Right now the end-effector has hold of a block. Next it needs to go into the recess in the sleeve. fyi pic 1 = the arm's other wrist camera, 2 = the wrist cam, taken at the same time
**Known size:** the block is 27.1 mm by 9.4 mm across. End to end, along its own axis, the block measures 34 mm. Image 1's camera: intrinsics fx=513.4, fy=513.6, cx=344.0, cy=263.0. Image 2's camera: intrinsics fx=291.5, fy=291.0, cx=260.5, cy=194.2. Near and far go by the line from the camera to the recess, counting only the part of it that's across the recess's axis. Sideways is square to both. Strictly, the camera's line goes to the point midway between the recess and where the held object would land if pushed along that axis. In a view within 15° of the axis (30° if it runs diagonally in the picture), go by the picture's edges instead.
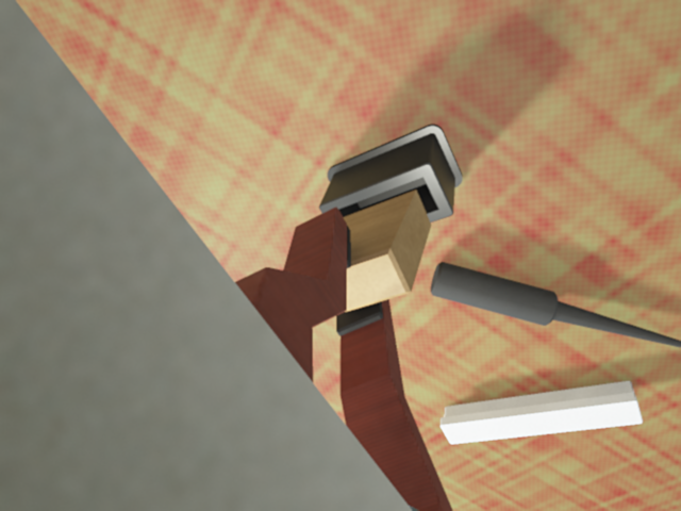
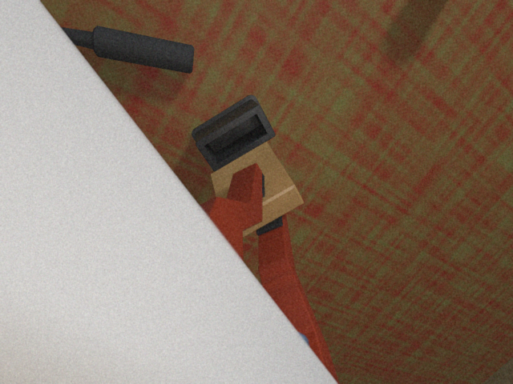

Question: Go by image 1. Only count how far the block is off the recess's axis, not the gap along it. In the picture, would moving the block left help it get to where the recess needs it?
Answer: No

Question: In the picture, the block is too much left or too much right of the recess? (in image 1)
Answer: Too much left

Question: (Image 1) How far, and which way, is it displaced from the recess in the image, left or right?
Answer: 2 mm left

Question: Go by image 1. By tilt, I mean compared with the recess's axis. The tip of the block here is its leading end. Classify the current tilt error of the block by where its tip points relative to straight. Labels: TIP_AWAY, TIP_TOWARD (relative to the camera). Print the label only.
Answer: TIP_AWAY

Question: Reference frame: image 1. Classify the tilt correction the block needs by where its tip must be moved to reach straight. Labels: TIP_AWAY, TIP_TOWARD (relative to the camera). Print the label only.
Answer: TIP_TOWARD

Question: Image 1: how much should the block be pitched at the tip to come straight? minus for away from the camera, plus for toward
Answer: +9°

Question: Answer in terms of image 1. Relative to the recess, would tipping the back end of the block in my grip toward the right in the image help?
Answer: Yes

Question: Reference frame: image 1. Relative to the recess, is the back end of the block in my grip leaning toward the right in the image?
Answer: No

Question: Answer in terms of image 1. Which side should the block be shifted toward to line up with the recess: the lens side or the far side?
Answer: the far side
